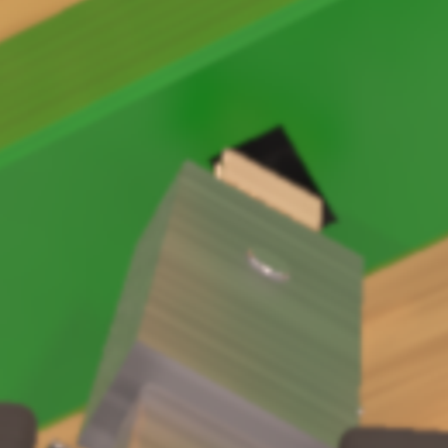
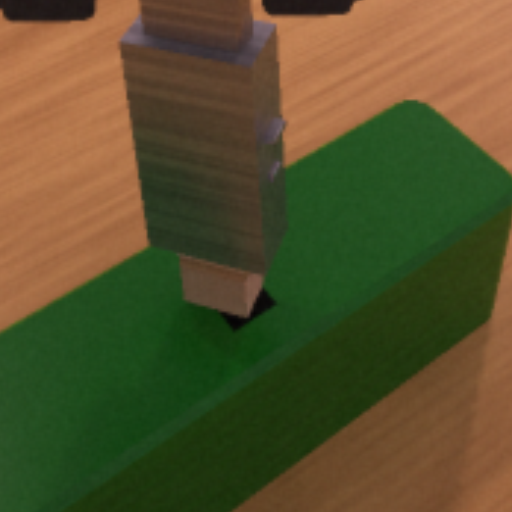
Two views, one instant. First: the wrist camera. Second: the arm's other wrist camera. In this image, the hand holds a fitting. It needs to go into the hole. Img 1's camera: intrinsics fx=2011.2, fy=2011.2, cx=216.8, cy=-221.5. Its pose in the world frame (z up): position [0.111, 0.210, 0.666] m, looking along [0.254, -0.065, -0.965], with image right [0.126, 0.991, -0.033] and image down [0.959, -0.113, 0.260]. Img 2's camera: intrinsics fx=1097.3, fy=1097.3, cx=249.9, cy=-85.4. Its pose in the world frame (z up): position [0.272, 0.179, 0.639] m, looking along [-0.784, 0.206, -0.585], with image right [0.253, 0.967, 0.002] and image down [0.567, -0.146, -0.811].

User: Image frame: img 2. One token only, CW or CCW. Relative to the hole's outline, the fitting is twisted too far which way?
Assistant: CCW
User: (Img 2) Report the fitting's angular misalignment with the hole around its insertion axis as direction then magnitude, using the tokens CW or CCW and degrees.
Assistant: CCW 33
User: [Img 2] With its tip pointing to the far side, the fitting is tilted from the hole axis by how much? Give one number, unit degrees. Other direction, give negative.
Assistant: -5
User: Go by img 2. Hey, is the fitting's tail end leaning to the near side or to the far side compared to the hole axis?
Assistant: Far side
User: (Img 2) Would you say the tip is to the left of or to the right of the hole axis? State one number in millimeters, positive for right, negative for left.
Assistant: -1.2
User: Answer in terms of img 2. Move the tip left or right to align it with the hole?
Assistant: Right
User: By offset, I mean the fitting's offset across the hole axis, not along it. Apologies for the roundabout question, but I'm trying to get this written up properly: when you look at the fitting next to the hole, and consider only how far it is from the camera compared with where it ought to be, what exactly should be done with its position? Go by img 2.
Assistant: Move it farther from the camera
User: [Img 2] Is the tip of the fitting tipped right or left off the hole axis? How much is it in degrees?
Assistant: Right, 3 deg
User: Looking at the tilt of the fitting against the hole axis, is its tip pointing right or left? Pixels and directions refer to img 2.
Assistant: Right
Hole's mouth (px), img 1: [273, 190]
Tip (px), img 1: [257, 202]
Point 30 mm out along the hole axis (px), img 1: [270, 391]
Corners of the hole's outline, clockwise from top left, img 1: [207, 159], [281, 122], [339, 221], [265, 256]
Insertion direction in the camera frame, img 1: [0.03, -0.26, 0.97]
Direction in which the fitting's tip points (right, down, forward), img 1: [0.08, -0.16, 0.98]
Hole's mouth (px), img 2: [233, 290]
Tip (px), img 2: [224, 293]
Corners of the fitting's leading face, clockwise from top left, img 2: [203, 269], [261, 285], [246, 317], [186, 301]
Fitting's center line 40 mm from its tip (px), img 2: [199, 48]
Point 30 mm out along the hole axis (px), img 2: [231, 132]
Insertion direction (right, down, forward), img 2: [0.00, 0.81, 0.59]
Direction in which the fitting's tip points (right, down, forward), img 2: [0.06, 0.86, 0.51]
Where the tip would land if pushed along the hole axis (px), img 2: [224, 296]
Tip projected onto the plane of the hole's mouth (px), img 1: [257, 198]
